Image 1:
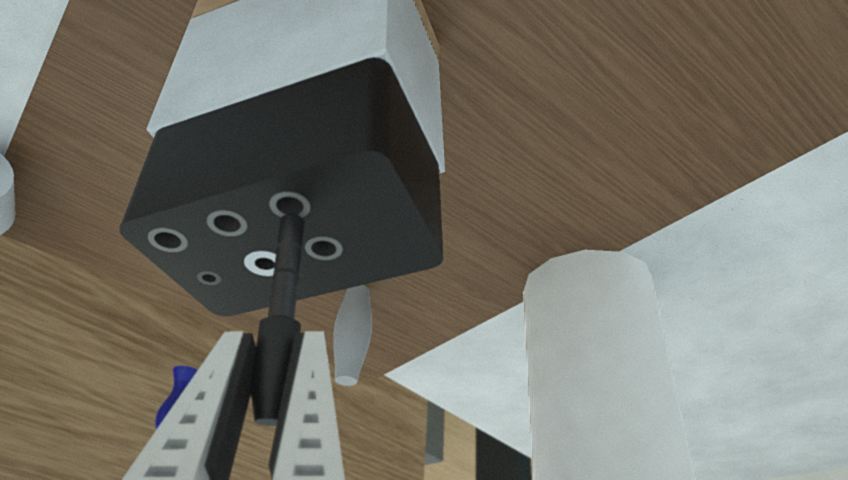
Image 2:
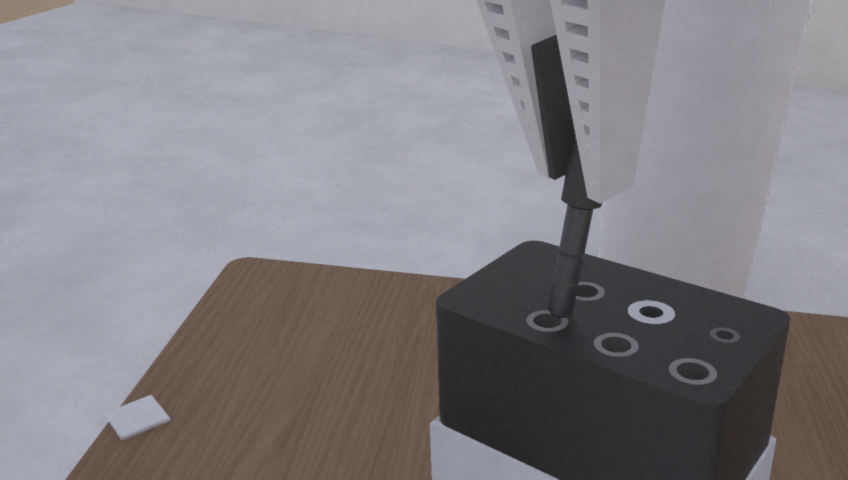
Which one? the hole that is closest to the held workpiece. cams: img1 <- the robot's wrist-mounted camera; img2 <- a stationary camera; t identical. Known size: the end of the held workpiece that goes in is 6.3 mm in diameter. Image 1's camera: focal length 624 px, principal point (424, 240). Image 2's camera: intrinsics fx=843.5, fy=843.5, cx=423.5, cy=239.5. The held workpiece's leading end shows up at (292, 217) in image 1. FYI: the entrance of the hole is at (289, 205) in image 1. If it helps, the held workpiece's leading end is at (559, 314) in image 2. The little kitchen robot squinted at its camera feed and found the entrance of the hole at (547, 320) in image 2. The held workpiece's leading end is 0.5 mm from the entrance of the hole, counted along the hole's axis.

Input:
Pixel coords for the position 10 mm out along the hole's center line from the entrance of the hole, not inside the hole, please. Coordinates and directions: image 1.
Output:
(285, 235)
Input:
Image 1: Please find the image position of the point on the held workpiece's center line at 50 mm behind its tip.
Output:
(270, 408)
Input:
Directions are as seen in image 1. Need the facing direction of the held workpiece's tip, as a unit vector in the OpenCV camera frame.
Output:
[-0.01, -0.87, 0.50]
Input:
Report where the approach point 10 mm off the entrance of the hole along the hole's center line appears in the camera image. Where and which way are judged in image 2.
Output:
(548, 285)
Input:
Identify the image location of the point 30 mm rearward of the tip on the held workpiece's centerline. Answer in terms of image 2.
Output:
(581, 202)
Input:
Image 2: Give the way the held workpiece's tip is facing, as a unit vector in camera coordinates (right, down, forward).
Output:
[-0.12, 0.93, 0.35]
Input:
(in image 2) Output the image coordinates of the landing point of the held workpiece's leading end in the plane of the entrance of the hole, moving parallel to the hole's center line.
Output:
(559, 315)
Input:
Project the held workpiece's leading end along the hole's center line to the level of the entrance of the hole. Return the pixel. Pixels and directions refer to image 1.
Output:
(293, 216)
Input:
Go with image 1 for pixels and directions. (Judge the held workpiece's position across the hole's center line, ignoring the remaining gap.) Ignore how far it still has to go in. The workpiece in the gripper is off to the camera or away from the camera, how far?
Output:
Away from the camera, 3.8 mm.
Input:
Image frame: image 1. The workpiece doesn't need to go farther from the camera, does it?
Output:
No, it doesn't.
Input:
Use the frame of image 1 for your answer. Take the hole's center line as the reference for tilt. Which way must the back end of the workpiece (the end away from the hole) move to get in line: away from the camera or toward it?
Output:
Toward it
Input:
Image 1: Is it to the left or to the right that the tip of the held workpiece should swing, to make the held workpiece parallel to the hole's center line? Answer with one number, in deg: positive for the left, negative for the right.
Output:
-1.7
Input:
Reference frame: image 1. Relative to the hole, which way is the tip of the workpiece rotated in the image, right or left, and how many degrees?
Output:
Left, 1.7 degrees
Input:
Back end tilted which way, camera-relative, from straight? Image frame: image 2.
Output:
Away from the camera.
